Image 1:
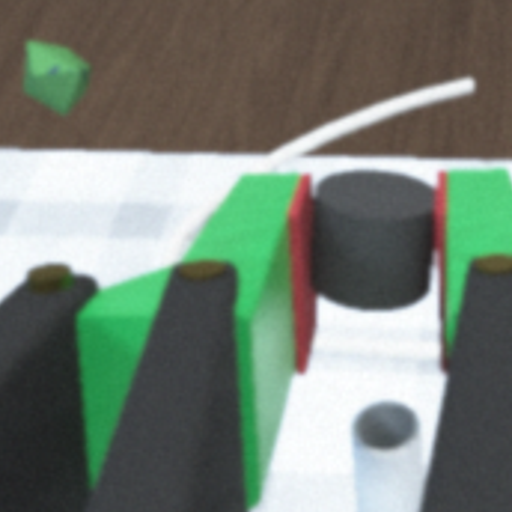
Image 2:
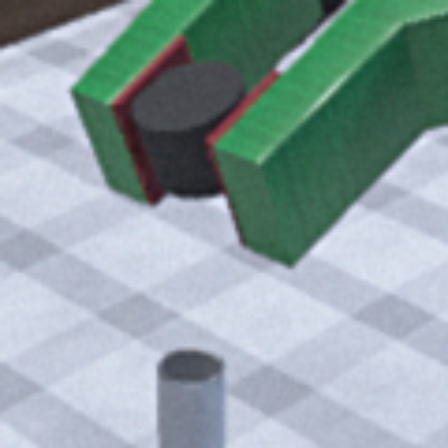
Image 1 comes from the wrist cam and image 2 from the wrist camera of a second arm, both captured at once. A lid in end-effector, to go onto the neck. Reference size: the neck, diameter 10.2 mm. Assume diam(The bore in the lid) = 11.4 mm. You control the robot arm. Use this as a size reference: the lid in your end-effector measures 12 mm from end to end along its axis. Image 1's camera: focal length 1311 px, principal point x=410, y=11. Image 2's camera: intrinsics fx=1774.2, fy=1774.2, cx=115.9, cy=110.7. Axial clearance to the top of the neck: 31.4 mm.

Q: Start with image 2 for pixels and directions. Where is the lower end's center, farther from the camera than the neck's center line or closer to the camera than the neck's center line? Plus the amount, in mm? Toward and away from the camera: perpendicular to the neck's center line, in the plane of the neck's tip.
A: Farther, 3.2 mm
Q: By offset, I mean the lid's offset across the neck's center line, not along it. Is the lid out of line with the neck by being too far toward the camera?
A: No
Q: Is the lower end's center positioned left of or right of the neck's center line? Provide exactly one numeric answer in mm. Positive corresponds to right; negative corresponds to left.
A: 3.1
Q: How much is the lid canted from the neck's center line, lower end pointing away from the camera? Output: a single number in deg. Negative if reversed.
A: 8.5
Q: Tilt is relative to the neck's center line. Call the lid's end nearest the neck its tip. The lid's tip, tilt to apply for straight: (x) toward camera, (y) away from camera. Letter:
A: x
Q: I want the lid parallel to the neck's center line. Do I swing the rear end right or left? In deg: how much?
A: Right, 16.5 deg
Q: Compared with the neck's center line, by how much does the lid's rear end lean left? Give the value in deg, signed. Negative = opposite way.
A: 16.5
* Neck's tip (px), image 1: x=385, y=426
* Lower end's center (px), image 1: x=369, y=283
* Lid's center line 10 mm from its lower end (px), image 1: x=376, y=209
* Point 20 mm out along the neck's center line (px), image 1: x=377, y=323
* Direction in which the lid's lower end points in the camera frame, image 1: [-0.09, 0.96, 0.26]
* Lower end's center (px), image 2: x=212, y=165
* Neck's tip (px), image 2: x=191, y=366
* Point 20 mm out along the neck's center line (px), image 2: x=190, y=247
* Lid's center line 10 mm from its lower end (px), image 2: x=191, y=109
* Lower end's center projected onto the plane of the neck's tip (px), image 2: x=212, y=354
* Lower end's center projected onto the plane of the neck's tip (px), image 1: x=382, y=452
